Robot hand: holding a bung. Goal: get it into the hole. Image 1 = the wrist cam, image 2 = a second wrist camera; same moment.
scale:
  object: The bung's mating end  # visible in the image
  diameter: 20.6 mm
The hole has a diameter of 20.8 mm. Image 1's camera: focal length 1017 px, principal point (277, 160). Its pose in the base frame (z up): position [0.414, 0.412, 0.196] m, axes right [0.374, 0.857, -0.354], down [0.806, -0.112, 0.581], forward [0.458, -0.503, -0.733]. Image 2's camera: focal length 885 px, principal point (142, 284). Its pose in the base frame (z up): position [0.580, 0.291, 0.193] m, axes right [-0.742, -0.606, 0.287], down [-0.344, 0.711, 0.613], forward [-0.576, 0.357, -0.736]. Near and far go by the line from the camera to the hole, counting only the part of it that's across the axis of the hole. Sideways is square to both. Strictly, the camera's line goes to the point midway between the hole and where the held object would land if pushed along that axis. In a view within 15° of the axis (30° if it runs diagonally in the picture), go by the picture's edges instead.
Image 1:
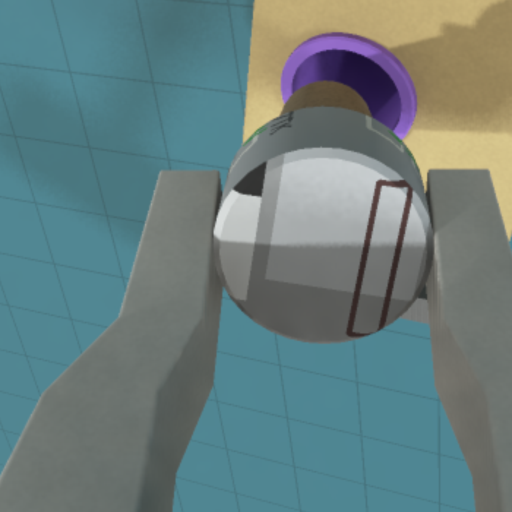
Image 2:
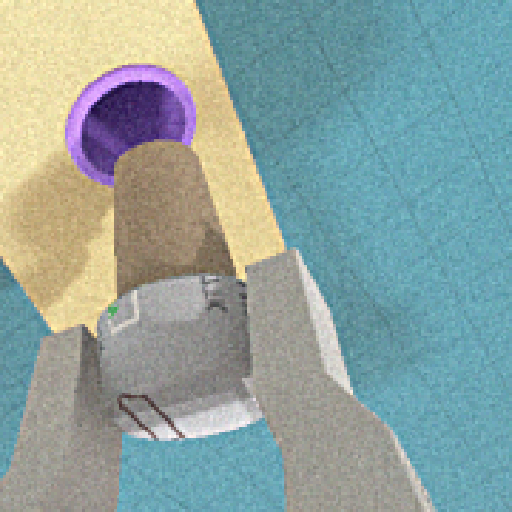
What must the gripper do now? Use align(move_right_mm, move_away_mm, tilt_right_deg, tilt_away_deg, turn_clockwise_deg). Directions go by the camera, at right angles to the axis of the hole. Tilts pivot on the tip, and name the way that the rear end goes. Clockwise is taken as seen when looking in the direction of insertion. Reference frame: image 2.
align(-0.2, -1.9, 17, -17, 0)
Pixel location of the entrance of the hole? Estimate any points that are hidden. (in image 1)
(345, 99)
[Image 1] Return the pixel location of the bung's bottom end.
(325, 124)
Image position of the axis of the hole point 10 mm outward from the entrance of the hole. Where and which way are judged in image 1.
(328, 130)
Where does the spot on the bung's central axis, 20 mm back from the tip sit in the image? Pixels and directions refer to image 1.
(324, 170)
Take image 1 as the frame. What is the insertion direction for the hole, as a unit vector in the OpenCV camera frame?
[0.35, -0.58, 0.73]
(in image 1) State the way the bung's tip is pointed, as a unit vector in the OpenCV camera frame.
[0.05, -0.39, 0.92]
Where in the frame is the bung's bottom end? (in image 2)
(156, 167)
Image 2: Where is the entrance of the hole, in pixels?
(133, 131)
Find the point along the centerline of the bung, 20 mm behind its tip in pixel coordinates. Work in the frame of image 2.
(172, 262)
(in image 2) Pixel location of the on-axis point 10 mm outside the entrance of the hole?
(149, 157)
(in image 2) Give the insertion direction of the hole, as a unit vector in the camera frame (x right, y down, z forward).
[-0.29, -0.61, 0.74]
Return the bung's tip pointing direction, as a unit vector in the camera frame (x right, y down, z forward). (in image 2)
[-0.13, -0.87, 0.47]
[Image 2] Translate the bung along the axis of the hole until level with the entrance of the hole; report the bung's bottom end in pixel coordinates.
(139, 137)
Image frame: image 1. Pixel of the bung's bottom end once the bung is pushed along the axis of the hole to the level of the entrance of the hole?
(345, 90)
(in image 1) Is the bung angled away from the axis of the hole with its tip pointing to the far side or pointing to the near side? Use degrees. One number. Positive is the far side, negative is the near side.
21.2
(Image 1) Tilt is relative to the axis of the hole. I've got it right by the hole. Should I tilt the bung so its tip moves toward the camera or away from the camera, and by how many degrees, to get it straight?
Tip toward the camera, 21.2°
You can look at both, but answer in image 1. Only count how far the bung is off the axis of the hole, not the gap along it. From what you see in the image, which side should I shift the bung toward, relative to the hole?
The right
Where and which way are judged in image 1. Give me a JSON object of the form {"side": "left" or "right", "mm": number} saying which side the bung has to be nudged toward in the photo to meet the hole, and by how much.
{"side": "right", "mm": 0.9}
